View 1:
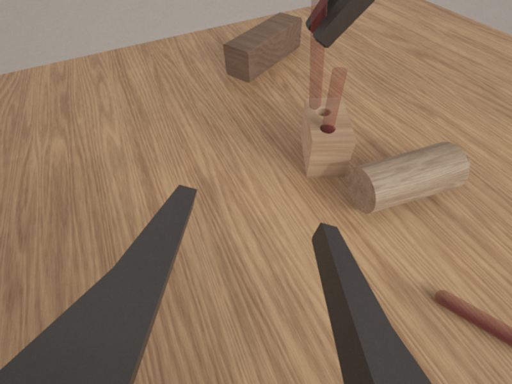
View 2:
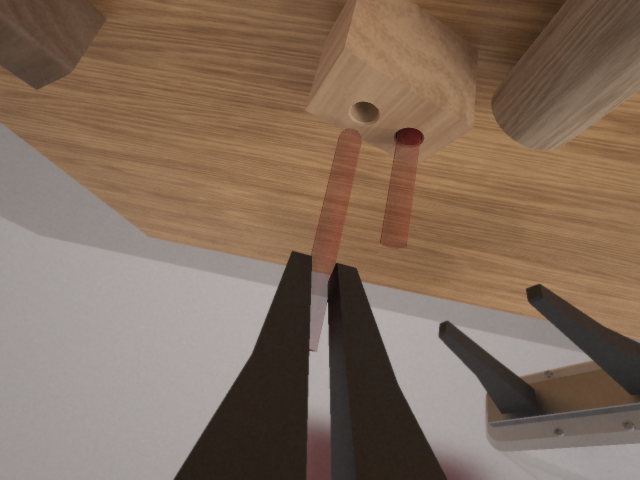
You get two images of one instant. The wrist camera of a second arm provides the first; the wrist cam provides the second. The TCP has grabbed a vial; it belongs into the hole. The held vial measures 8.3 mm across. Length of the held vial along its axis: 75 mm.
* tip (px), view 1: (314, 108)
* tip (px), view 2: (352, 130)
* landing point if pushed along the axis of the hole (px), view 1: (314, 111)

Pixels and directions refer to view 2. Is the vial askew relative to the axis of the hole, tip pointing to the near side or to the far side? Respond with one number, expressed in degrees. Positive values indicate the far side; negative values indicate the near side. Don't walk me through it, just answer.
-6
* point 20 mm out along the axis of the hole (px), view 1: (328, 86)
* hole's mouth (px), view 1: (323, 111)
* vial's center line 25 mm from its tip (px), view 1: (316, 76)

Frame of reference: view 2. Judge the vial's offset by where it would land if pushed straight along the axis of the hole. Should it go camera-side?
Yes.

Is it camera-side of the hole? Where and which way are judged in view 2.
No.
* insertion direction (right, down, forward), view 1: [0.03, 0.62, 0.78]
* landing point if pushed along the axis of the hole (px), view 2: (353, 124)
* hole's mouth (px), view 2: (364, 113)
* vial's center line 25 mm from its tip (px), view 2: (337, 194)
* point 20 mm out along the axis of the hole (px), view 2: (353, 162)
